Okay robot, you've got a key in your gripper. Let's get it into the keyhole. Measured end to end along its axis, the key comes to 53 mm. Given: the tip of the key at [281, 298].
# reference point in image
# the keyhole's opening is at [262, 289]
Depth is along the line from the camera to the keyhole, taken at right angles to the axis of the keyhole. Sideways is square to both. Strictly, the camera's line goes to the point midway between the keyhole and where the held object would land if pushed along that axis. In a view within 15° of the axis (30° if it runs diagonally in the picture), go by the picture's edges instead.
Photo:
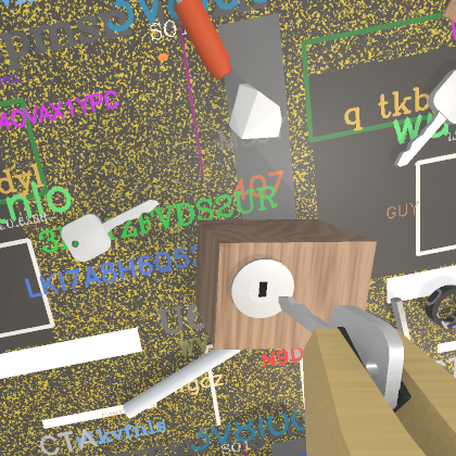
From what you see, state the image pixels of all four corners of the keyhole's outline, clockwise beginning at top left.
[259, 281], [267, 281], [266, 297], [258, 297]
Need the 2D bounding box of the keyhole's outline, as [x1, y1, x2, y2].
[258, 281, 267, 297]
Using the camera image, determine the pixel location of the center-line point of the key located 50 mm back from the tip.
[382, 371]
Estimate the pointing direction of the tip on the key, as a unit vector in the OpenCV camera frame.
[-0.10, -0.17, 0.98]
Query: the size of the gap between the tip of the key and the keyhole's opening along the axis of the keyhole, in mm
12.9 mm
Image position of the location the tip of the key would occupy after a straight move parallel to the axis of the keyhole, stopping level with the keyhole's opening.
[268, 286]
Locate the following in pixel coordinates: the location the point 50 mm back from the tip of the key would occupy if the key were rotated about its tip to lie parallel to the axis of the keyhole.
[368, 384]
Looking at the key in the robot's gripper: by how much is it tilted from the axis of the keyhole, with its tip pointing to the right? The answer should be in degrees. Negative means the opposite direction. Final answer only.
-5.5
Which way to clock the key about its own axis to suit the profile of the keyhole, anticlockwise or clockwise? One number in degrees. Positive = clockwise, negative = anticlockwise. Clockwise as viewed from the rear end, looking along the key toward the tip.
0.0
